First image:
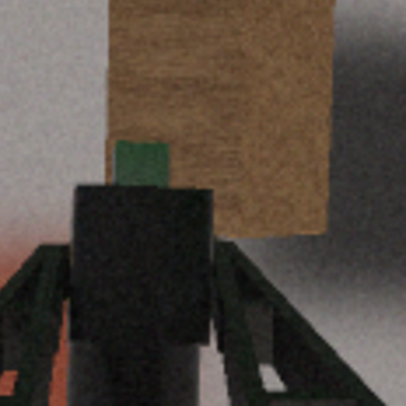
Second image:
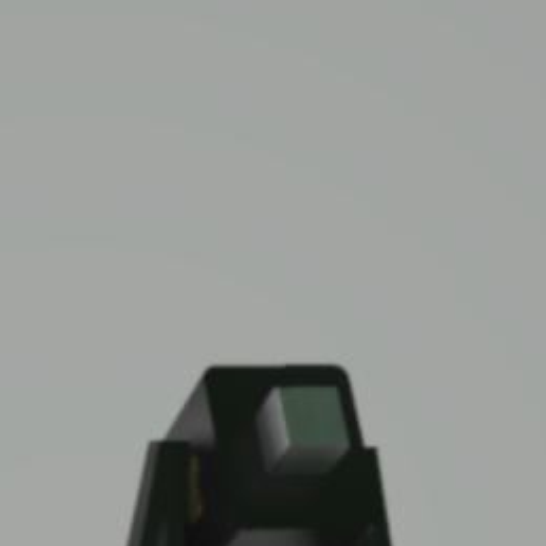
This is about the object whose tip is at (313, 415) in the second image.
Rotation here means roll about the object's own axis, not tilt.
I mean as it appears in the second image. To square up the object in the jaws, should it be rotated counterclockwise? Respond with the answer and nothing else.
No

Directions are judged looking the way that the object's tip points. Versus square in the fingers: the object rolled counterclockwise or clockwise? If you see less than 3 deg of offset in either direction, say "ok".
Clockwise

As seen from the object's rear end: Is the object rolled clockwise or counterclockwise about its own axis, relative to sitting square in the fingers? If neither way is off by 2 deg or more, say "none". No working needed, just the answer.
Clockwise
